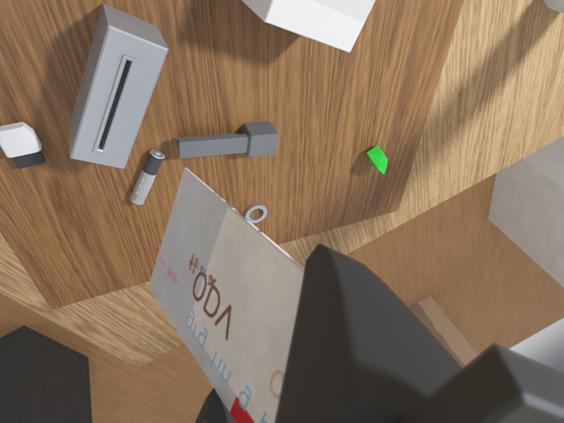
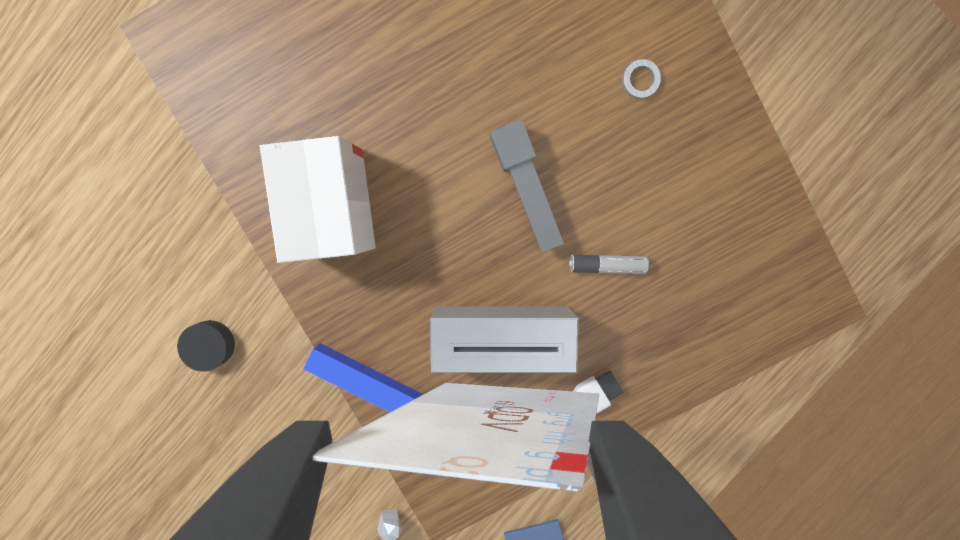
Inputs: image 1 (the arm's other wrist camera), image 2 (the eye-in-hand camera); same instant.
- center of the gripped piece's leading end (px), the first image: (166, 229)
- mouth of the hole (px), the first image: (113, 108)
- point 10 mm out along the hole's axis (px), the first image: (115, 117)
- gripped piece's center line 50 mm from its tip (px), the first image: (229, 304)
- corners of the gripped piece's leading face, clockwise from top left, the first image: (183, 170), (185, 171), (151, 283), (149, 283)
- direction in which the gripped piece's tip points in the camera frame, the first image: [-0.59, -0.44, 0.67]
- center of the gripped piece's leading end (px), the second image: (519, 389)
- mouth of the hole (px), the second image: (506, 349)
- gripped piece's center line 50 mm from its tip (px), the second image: (483, 424)
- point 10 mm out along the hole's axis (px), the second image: (507, 354)
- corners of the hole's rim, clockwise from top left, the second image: (454, 347), (558, 347), (558, 352), (454, 352)
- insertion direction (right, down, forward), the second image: [0.00, -0.10, 0.99]
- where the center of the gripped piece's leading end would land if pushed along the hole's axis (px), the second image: (505, 329)
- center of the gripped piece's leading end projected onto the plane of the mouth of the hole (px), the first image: (135, 114)
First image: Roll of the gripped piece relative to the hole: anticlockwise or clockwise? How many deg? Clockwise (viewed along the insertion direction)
0 degrees
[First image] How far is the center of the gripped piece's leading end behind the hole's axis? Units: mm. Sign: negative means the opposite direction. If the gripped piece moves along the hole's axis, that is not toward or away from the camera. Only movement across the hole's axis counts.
5.1
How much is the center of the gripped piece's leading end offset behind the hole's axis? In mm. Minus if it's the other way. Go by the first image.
5.1
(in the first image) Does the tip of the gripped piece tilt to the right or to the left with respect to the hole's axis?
left
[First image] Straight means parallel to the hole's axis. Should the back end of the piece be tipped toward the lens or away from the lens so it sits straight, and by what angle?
Away from the lens, 10°
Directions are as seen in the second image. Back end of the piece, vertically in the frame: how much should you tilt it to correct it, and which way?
8°, down
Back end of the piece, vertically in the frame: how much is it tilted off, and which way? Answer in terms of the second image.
8°, up
